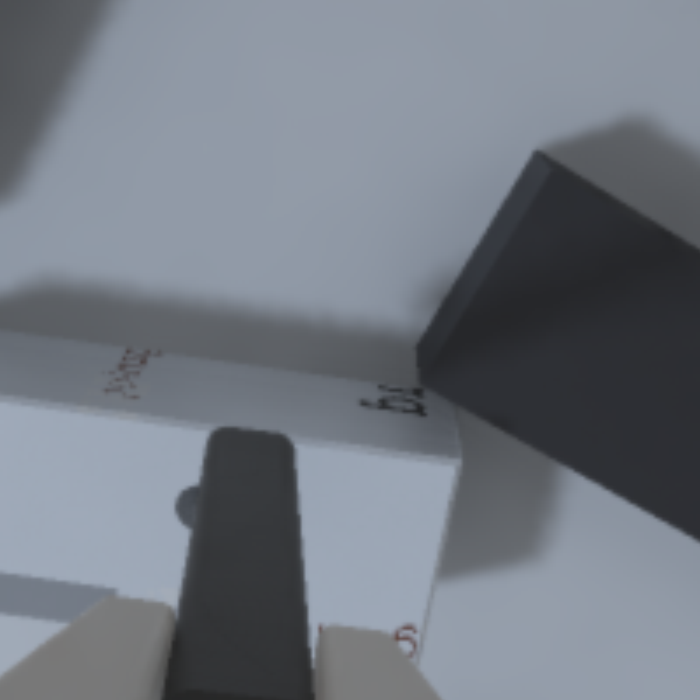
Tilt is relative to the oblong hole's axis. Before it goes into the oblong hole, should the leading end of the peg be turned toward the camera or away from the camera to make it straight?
toward

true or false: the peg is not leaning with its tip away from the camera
false

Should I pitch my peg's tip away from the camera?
No.

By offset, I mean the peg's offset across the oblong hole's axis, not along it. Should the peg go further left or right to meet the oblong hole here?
left

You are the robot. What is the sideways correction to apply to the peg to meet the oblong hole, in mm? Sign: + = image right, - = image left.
-1.5 mm

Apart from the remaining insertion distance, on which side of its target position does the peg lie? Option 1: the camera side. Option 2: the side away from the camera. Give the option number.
1

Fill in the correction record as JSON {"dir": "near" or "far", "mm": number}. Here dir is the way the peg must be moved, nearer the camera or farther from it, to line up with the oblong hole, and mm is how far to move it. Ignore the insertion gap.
{"dir": "far", "mm": 11.1}

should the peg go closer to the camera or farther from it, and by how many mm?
farther from the camera, 11.1 mm

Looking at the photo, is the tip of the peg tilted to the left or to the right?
To the left.
